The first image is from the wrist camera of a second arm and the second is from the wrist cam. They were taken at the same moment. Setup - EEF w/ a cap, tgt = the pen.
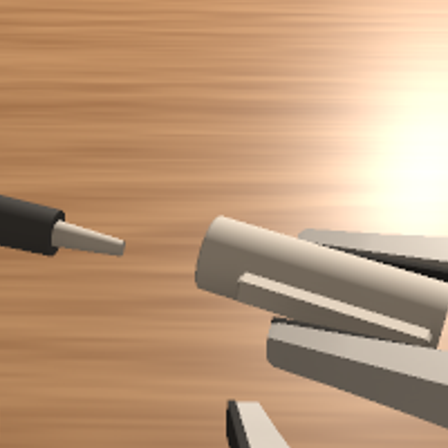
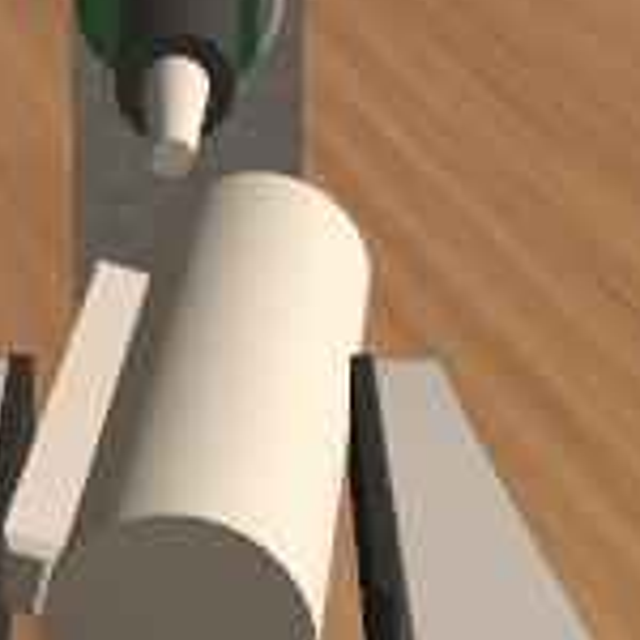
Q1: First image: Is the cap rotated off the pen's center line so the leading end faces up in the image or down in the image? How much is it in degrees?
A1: Up, 4.4°
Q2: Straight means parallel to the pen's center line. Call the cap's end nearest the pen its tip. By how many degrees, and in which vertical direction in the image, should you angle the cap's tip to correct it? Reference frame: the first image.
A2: 4.4° down
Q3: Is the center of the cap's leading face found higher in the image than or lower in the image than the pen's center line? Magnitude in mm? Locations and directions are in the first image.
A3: Higher, 2.3 mm
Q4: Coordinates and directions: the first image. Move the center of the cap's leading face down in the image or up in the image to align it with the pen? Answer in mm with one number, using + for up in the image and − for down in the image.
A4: -2.3
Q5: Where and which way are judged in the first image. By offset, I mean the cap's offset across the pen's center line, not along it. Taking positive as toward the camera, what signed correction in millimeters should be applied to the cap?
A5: +4.2 mm
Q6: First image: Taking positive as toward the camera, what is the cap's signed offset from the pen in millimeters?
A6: -4.2 mm
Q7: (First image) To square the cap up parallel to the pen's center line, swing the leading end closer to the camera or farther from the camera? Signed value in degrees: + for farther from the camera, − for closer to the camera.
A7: -4.7
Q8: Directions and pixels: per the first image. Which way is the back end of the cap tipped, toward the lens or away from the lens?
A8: Toward the lens
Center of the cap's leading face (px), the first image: x=208, y=251
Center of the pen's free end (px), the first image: x=122, y=248
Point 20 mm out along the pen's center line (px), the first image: x=261, y=280
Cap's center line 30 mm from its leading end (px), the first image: x=420, y=317
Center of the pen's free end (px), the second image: x=172, y=157
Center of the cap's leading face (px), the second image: x=261, y=271
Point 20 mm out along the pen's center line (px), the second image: x=164, y=326
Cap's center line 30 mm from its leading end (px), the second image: x=186, y=598
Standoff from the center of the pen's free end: 11.4 mm
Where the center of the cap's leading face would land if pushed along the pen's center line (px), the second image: x=258, y=179
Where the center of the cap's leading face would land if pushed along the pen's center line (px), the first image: x=133, y=234
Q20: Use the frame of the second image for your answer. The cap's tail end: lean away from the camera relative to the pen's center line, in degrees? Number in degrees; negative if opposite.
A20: 0.0
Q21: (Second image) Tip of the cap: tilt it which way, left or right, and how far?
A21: 6.4° to the left
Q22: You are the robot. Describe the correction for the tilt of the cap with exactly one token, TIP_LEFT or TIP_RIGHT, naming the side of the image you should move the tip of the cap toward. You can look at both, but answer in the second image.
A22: TIP_LEFT
